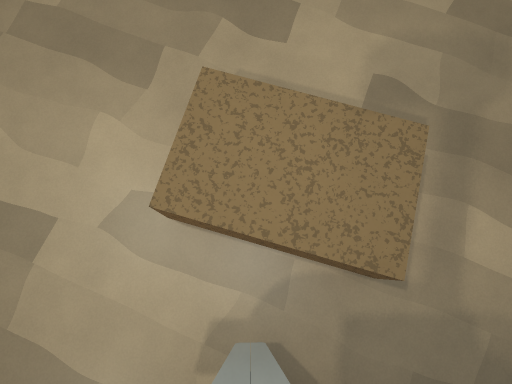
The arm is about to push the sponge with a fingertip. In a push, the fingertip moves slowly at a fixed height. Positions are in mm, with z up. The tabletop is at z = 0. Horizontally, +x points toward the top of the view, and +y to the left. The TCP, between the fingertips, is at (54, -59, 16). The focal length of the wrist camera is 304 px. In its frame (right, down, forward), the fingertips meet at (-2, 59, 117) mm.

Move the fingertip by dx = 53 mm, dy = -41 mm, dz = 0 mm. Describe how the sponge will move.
It slides, and turns counterclockwise by about 20° (seen from above).

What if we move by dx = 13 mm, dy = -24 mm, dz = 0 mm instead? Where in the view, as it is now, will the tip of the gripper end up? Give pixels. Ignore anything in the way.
(311, 310)

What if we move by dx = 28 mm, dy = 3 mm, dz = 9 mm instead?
(243, 269)
